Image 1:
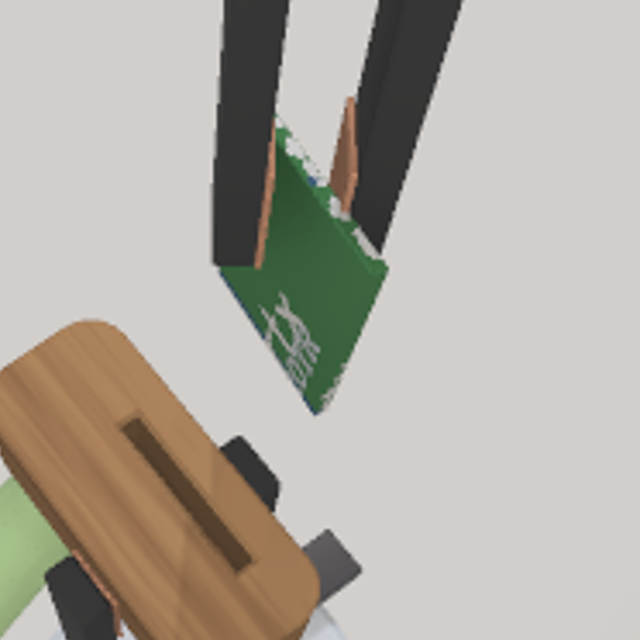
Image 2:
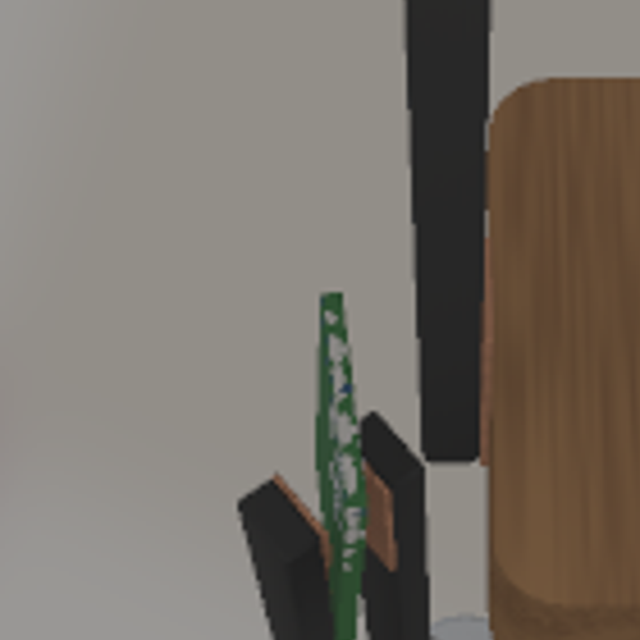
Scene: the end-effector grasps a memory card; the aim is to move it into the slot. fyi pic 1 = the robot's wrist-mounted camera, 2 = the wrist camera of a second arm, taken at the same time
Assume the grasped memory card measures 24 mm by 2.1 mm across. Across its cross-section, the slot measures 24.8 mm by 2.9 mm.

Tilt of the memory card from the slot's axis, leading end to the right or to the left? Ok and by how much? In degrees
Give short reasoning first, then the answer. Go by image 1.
Leading end at (271, 340)
30 mm back along its center line: (315, 197)
If it were straight, that would be at (294, 211)
The difference has a component of 20.1 px to the right
At about 9.35 px/mm, that's 20.1 / 9.35 = 2.1 mm
Its tail end leans asin(2.1 / 30) = 4° that way, so its leading end points to the left
Answer: left, 4°
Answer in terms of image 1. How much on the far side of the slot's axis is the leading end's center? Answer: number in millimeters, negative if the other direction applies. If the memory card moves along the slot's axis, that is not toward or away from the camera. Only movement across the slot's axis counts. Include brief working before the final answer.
Image 1: leading end at (271, 340), slot at (185, 491)
Image 2: leading end at (344, 396), slot at (564, 458)
Let g be the gap along the axis, d the offset away from image 1's camera, and s the offset to the right in image 1
s ≈ 8.7 mm
In image 1 it looks 20.0 mm out along the axis: 0.34 g + 0.94 d - 0.08 s = 20.0
In image 2 it looks -3.4 mm out along the axis: 0.51 g - 0.53 d + 0.67 s = -3.4
Solving: g = 3.5 mm, d = 20.8 mm
Answer: 20.8
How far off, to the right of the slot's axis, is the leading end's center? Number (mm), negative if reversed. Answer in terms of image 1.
8.7
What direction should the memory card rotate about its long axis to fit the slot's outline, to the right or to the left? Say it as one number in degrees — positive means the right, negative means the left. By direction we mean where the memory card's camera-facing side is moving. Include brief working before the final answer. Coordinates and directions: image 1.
Across its leading end, its midline runs from (224, 270) to (320, 413)
Matched to the slot, that would run from (215, 275) to (330, 408)
So it's rolled about 7° to the left
Answer: 7
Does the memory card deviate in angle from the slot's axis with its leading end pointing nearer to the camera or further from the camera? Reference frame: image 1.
nearer
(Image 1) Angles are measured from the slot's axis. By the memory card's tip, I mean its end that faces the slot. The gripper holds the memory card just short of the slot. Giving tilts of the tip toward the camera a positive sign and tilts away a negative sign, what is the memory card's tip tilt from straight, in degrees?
+4°
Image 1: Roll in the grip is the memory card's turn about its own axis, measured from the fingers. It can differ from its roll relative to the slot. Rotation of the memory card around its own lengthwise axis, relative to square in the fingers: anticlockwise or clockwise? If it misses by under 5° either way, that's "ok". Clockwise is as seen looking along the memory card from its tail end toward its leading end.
anticlockwise
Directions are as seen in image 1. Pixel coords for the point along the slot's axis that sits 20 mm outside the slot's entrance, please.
(188, 430)
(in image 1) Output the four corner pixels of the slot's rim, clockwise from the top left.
(119, 426), (137, 414), (254, 559), (236, 572)
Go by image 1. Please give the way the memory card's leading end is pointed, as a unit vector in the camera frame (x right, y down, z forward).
[-0.06, 0.38, 0.92]
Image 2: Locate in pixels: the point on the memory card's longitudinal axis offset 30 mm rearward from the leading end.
(335, 542)
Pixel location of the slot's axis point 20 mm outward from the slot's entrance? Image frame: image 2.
(552, 557)
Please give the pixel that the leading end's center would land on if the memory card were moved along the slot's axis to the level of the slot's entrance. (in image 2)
(341, 375)
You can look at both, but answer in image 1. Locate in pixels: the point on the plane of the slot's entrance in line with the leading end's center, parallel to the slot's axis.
(269, 353)
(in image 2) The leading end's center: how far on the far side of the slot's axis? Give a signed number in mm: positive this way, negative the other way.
9.0
